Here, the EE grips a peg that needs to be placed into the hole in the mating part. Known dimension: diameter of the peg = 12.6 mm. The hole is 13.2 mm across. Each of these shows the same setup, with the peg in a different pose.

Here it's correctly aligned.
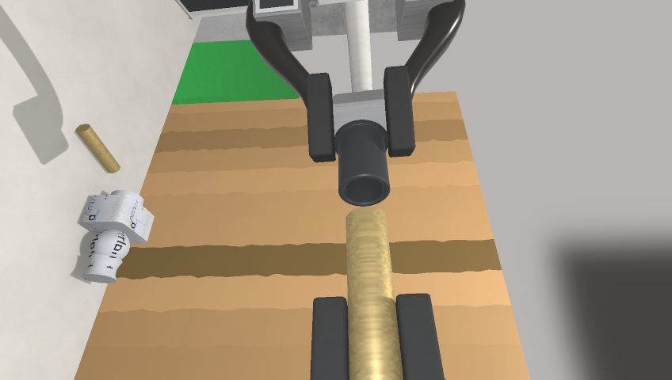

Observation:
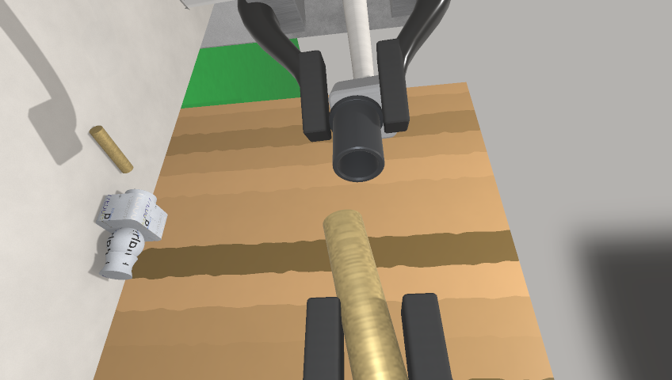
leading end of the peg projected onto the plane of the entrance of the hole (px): [341, 179]
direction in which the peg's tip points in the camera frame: [-0.18, -0.75, 0.64]
